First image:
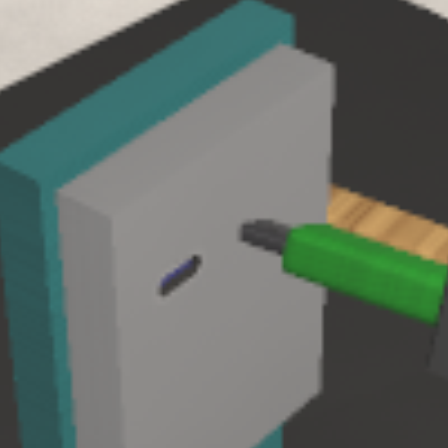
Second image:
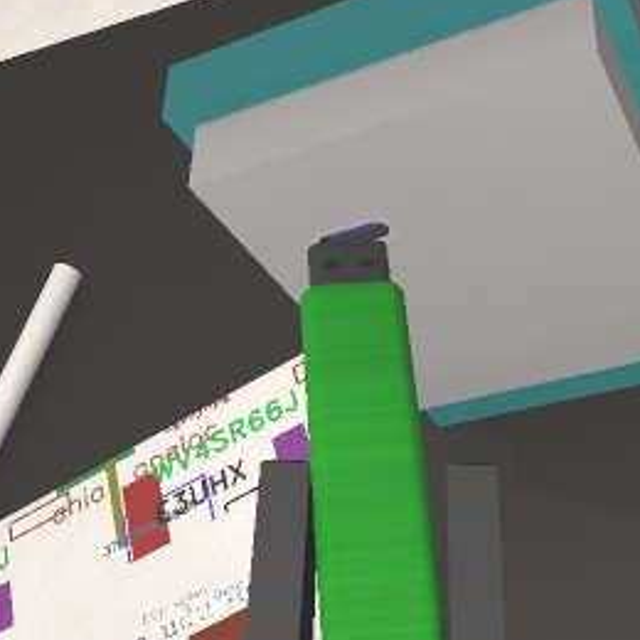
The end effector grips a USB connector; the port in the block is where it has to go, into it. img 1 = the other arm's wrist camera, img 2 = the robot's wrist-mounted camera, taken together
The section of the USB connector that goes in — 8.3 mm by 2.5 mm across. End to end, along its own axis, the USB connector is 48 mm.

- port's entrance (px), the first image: (179, 275)
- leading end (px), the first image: (253, 229)
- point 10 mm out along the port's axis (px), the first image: (240, 305)
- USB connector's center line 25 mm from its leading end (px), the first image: (429, 291)
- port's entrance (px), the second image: (353, 236)
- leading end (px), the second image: (346, 247)
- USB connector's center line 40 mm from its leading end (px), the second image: (380, 604)
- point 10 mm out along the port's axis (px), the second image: (351, 308)
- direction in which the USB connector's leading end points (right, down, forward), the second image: [-0.08, -0.83, 0.55]
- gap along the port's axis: 0.009 m
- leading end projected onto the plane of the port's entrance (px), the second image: (349, 180)
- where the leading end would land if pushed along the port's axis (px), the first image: (197, 203)
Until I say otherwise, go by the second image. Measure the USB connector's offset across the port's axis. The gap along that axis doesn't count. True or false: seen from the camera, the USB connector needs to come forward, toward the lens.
False
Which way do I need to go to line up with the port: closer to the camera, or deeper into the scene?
Deeper into the scene.
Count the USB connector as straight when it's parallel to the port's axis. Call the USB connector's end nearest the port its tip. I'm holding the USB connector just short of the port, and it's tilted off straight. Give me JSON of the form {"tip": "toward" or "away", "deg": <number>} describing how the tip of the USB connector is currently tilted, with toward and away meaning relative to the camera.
{"tip": "away", "deg": 4}
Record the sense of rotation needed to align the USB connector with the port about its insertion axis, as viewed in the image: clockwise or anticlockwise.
anticlockwise
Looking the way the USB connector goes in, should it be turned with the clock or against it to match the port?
Against it
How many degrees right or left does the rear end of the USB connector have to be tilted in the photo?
6° left.
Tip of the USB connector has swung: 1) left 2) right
1
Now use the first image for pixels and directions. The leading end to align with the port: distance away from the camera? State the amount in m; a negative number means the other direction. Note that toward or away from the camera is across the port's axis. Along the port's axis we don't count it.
0.003
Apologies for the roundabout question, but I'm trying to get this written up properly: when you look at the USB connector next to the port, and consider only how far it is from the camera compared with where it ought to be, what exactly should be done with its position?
Move it farther from the camera
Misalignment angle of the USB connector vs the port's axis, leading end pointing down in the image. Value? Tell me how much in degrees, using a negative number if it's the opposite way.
5
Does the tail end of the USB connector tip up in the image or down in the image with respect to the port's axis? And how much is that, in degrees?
up, 5 degrees
